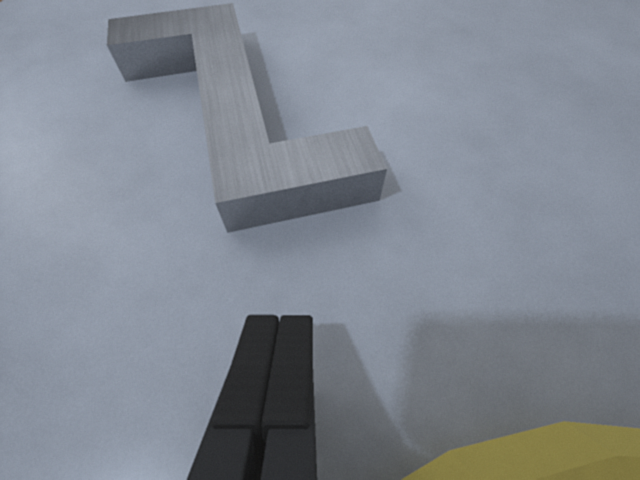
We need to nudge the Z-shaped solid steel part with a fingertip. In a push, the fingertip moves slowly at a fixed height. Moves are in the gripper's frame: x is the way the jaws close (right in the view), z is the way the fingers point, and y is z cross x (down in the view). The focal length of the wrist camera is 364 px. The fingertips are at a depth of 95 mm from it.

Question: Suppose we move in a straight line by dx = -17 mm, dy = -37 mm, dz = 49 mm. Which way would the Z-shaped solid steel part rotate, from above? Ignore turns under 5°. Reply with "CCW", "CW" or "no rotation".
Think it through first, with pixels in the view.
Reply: The push goes from (280, 342) to (242, 165).
In the view, it goes mostly up.
The center of mass is at (230, 100). Projected to the push's height, it's at (228, 91).
The push's line passes through the center of mass.
Pushing up, through the center of mass, slides it with almost no turn.
Answer: no rotation

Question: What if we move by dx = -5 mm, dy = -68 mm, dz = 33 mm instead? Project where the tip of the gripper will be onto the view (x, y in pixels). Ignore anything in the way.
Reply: (266, 62)

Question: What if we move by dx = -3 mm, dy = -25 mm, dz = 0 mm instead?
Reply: (262, 255)

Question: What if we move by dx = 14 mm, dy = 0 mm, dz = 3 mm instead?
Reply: (335, 336)
